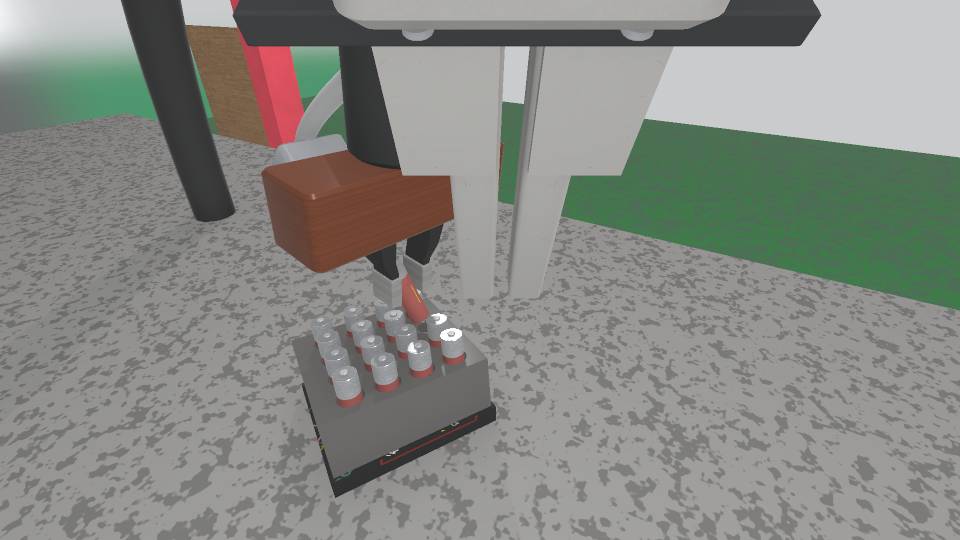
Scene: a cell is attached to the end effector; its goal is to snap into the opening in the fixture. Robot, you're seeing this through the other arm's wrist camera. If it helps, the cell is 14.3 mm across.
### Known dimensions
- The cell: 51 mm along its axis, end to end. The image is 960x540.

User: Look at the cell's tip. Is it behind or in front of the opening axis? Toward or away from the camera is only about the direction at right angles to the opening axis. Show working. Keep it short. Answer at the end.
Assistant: Tip at (420, 317), opening at (426, 325)
Gap along the axis ≈ 9.9 mm
Pushed straight in, it lands at (422, 328)
Its miss has a component of 2.0 px toward the viewer
Scale that way ≈ 0.72 px/mm
Offset = 2.0 / 0.72 = 2.8 mm
Answer: In front

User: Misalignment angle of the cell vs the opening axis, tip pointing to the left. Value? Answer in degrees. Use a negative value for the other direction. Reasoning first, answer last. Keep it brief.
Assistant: Tip at (420, 317)
20 mm back along its center line: (408, 295)
If it were straight, that would be at (416, 293)
The difference has a component of 8.5 px to the left
At about 1.43 px/mm, that's 8.5 / 1.43 = 5.9 mm
Its rear end leans asin(5.9 / 20) = 17° that way, so its tip points to the right
Answer: -17

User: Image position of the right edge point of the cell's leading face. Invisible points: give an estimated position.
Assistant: (429, 313)

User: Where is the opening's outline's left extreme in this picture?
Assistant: (416, 327)

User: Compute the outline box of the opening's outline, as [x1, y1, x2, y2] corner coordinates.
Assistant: [416, 320, 436, 331]

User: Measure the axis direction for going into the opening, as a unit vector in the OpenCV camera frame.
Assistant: [0.06, 0.89, 0.45]

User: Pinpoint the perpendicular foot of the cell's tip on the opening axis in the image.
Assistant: (425, 314)

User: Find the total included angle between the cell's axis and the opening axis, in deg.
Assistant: 17°
